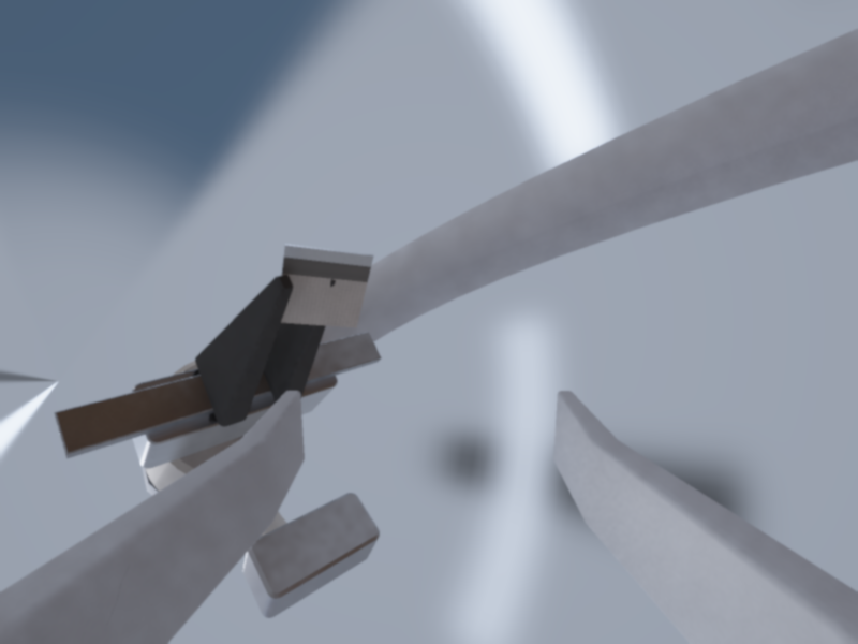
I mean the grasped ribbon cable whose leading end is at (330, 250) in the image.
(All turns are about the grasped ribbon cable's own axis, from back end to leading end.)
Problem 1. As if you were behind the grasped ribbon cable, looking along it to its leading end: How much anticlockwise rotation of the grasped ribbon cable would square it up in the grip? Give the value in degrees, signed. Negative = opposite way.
-26

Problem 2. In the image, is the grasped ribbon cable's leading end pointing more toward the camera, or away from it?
Toward
